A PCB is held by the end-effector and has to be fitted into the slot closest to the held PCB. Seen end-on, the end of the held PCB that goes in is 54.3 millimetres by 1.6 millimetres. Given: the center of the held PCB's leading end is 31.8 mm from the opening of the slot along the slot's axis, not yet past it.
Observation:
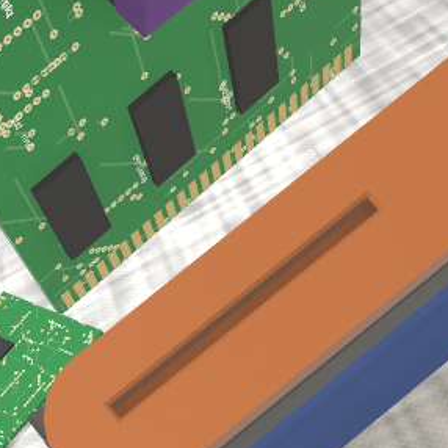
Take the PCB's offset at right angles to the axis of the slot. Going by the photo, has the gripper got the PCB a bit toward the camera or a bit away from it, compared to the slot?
A bit away from the camera, 8 mm.

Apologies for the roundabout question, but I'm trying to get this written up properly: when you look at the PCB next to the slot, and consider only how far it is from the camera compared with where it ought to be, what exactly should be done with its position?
Move it closer to the camera

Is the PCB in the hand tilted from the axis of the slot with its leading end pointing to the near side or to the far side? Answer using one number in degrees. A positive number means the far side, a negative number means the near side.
-9

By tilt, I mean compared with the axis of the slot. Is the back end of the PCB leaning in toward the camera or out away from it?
away

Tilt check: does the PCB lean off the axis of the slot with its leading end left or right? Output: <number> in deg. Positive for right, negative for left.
7

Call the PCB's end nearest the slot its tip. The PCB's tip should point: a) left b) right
a

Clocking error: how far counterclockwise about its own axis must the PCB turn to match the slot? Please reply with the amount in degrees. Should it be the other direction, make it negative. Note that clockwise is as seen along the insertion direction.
-3

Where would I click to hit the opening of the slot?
[245, 305]

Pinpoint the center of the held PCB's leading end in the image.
[209, 180]

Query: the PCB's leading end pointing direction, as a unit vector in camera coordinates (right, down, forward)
[0.20, 0.35, 0.92]

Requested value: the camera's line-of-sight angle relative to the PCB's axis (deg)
34°
